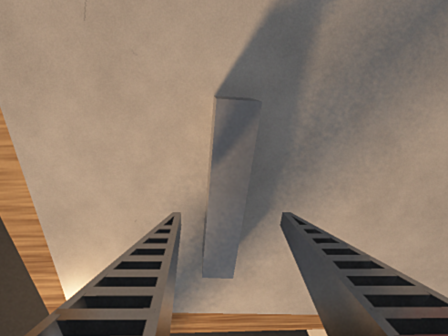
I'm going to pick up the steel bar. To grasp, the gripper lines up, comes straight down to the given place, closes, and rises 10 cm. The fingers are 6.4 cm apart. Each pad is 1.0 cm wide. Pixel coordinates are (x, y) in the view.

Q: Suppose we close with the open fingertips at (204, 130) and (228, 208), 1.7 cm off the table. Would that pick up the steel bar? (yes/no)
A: no
